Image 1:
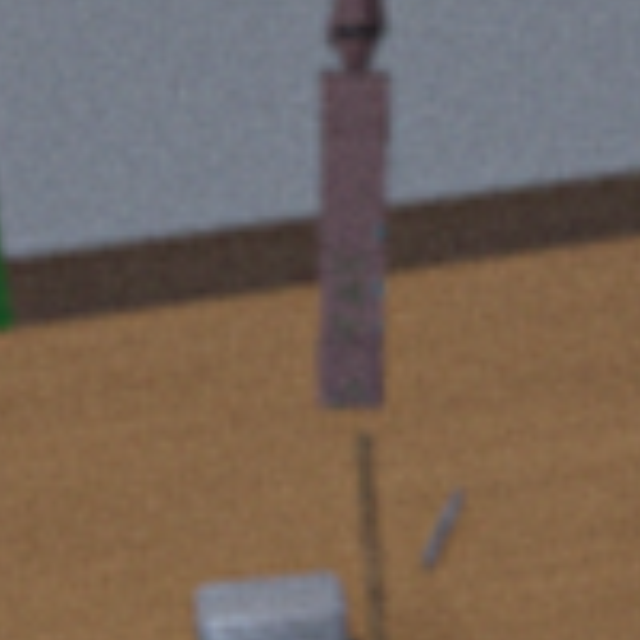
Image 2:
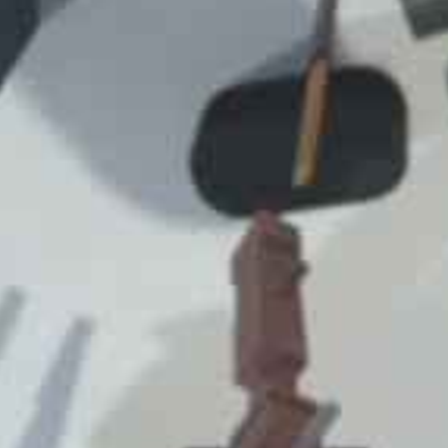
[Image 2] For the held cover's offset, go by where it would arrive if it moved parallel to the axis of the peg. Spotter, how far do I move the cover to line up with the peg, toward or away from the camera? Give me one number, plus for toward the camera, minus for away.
+10.9 mm

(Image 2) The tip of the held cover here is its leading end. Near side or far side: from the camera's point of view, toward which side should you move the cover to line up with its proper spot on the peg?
Near side

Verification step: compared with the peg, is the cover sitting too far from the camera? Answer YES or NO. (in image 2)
YES

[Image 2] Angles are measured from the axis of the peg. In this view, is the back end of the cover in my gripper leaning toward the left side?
No

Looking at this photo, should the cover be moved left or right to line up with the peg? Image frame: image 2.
It should be moved right.

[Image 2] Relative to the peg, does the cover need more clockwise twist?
No.

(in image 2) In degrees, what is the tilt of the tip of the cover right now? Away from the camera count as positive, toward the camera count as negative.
+3.2°

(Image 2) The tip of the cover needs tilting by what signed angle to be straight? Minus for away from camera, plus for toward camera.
+3.2°

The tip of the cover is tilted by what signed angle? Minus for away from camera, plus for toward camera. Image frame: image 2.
-3.2°
